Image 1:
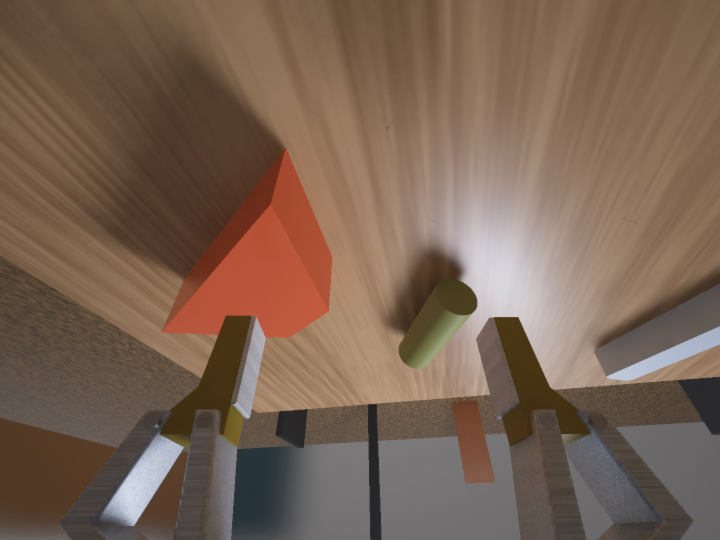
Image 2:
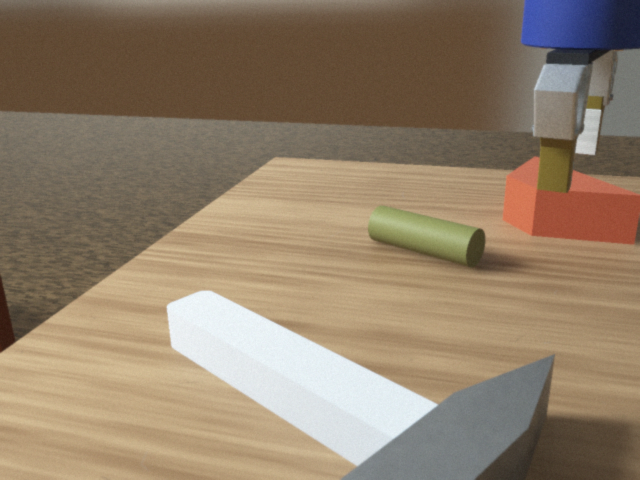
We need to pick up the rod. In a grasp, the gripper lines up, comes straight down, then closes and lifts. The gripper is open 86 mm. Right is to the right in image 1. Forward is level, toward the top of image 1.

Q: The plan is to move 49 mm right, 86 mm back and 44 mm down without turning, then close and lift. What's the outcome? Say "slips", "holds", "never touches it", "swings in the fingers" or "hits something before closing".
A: holds
